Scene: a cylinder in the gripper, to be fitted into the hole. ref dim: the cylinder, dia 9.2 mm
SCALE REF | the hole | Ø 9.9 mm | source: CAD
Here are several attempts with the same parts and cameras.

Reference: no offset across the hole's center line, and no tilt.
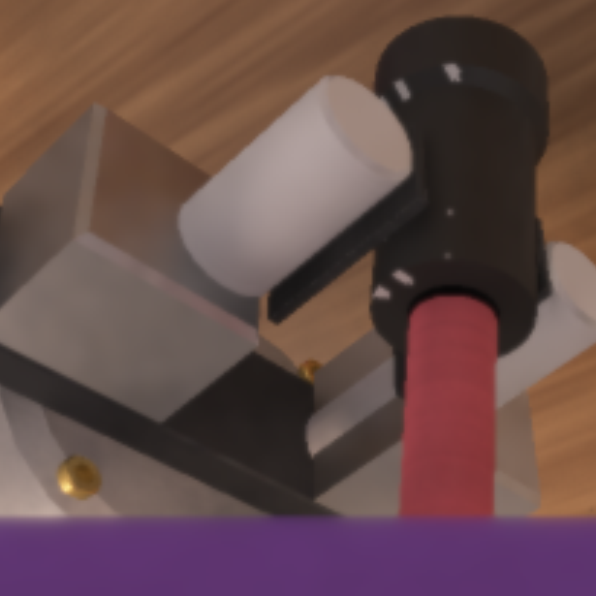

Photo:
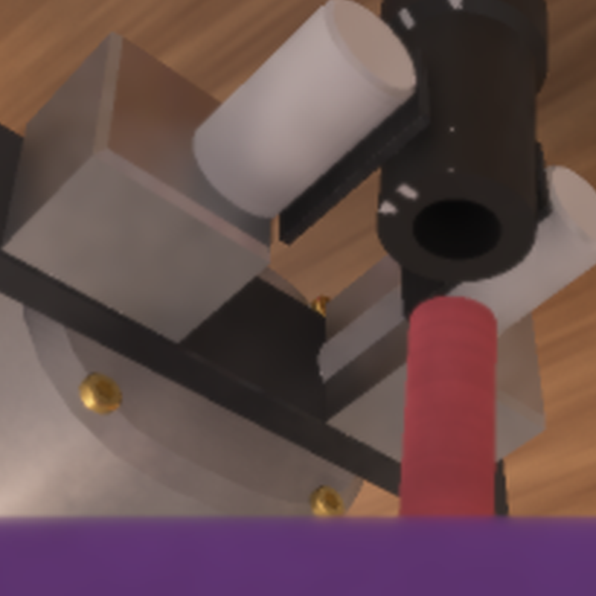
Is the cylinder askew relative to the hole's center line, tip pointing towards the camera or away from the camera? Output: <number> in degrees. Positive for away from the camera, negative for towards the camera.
0

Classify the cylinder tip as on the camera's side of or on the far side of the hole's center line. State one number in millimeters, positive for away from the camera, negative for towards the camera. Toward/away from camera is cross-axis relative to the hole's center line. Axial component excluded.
0.3

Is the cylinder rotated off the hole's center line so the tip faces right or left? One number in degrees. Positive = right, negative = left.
0

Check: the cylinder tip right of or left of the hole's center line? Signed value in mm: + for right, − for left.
0.0

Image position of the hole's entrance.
[457, 230]

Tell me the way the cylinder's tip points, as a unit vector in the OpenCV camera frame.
[0.00, -0.84, 0.54]

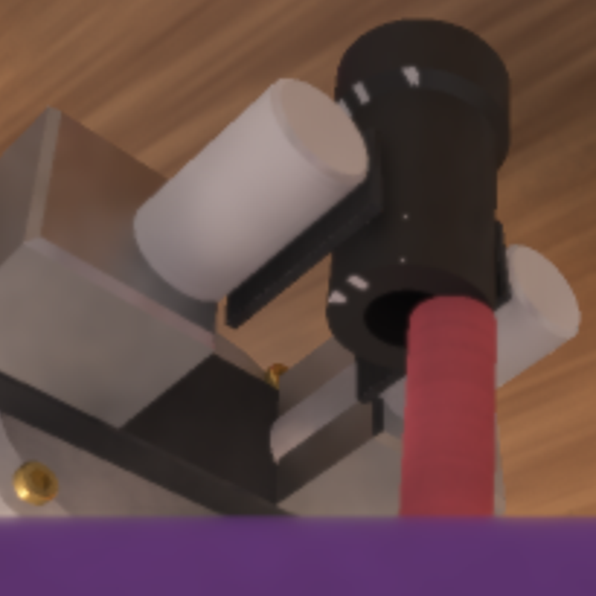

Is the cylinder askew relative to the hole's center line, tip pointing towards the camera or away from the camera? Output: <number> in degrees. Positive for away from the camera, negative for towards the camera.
0

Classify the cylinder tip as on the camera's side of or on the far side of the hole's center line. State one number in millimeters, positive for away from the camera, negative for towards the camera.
0.1

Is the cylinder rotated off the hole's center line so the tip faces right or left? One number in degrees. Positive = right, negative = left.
0

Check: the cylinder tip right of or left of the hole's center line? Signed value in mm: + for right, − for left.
4.5

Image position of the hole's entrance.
[410, 320]

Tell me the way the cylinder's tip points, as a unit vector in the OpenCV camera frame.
[0.00, -0.84, 0.54]

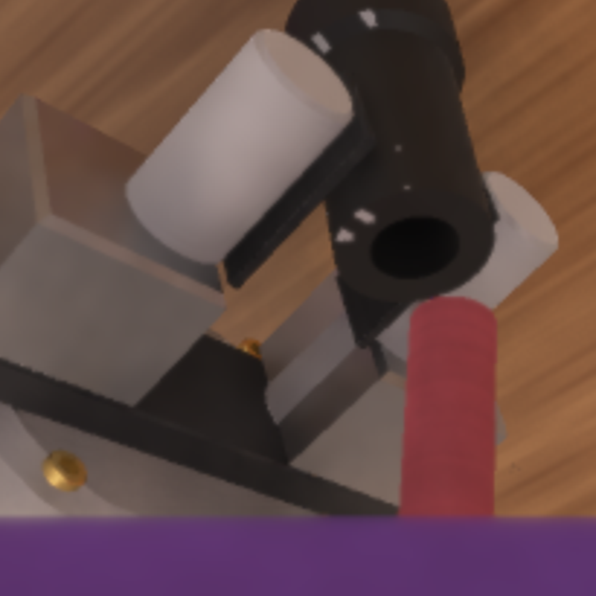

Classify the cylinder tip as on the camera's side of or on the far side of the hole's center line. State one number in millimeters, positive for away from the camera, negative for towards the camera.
1.3

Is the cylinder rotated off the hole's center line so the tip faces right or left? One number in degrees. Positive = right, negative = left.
12

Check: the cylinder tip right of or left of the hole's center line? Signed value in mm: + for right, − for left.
2.2

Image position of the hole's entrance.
[415, 248]

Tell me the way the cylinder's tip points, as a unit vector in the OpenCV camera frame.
[0.00, -0.84, 0.54]

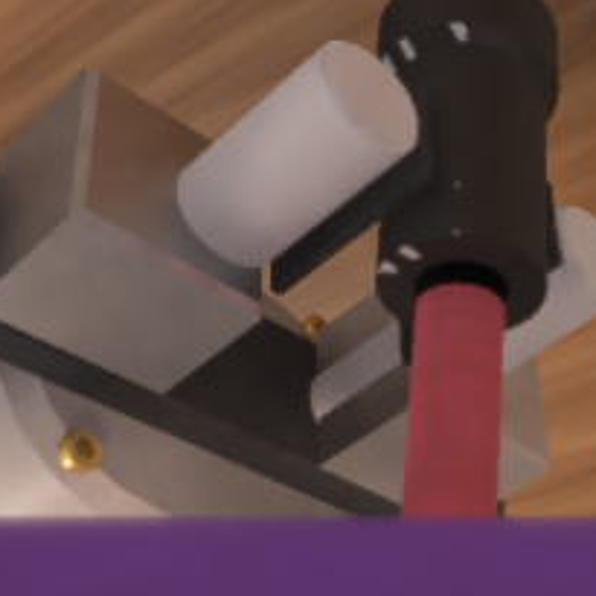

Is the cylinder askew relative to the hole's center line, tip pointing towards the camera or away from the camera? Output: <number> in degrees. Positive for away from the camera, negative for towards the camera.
-1

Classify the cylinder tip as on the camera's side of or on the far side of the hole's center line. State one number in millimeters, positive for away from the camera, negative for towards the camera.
1.9

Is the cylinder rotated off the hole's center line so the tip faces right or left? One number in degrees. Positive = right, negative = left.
1

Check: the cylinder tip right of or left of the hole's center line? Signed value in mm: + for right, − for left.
0.0

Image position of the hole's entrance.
[461, 289]

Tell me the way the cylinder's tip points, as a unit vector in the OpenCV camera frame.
[0.03, -0.88, 0.47]

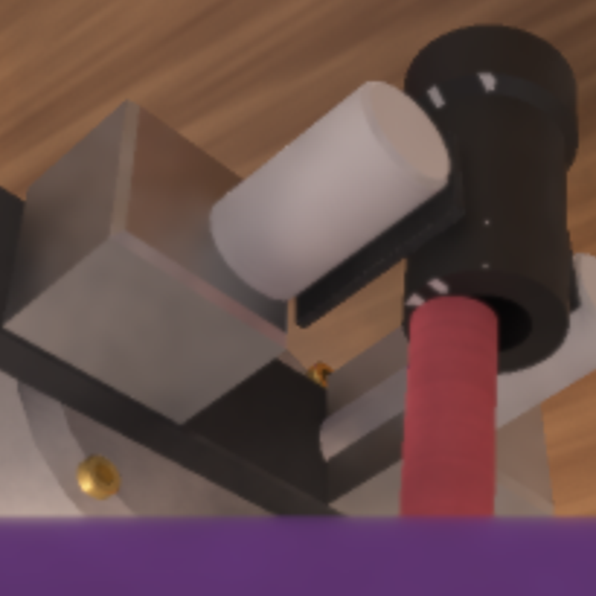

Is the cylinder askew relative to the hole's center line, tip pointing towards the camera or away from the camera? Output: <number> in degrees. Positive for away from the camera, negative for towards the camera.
0

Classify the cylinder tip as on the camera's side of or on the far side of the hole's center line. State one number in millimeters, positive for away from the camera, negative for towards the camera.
-0.1

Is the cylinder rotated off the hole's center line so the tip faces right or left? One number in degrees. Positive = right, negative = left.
0

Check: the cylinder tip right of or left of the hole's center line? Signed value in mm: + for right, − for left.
-3.3

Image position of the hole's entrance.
[485, 324]

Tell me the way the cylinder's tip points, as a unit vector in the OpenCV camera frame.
[0.00, -0.84, 0.55]

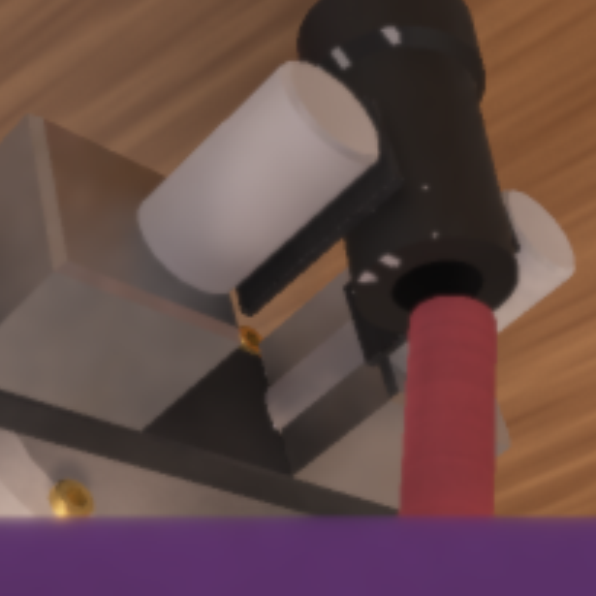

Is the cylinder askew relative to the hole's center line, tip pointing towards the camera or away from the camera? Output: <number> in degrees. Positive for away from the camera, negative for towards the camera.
8

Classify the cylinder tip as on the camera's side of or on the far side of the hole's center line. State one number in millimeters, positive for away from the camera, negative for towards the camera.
1.3

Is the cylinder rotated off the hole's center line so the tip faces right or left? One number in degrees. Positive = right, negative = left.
11

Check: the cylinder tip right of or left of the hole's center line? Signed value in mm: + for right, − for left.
0.9

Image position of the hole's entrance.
[437, 287]

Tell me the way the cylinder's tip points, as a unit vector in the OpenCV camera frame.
[0.00, -0.84, 0.54]

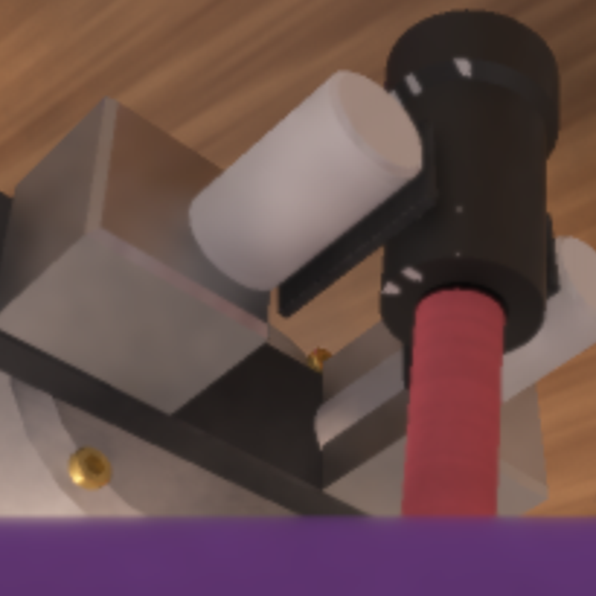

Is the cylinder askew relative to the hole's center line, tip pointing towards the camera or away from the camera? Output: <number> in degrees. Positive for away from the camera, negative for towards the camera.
-1

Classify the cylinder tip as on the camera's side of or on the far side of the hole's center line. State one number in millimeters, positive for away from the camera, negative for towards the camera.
-1.7

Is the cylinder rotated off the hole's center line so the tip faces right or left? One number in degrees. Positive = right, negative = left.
1

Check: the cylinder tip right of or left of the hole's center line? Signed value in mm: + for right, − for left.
-0.2

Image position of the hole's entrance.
[462, 311]

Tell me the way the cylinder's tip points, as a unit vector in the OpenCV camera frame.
[0.02, -0.86, 0.51]
